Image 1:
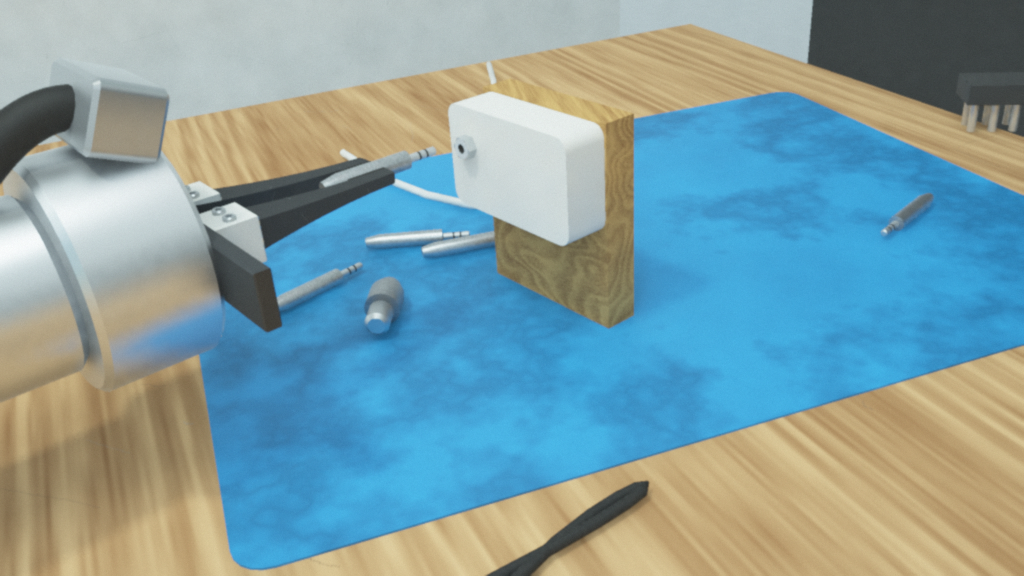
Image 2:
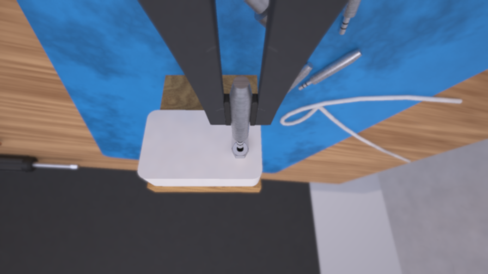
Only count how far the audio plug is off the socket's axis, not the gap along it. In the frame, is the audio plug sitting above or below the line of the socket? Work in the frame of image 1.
Above
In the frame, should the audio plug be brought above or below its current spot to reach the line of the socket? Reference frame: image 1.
Below
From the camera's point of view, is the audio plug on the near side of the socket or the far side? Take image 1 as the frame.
The near side.
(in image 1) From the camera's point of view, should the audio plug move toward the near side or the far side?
Toward the far side.
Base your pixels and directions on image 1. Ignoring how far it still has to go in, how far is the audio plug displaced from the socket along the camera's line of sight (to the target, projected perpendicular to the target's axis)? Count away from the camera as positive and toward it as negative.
-2 mm
